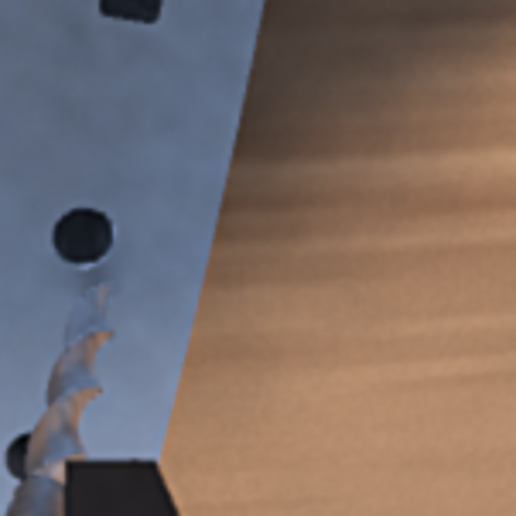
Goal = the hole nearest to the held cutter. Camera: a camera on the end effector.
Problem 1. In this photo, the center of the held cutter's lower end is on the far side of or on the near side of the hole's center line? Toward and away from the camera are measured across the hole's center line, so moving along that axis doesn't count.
Far side
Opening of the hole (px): (83, 237)
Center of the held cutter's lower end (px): (99, 294)
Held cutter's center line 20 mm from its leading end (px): (70, 406)
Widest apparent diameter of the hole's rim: 61 px
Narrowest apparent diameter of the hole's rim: 56 px
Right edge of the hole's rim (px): (113, 231)
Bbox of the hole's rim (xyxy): [53, 209, 113, 265]
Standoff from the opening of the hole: 2.2 mm
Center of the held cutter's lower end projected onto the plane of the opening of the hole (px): (97, 284)
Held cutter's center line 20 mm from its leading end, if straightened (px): (122, 404)
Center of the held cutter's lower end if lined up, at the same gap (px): (85, 246)
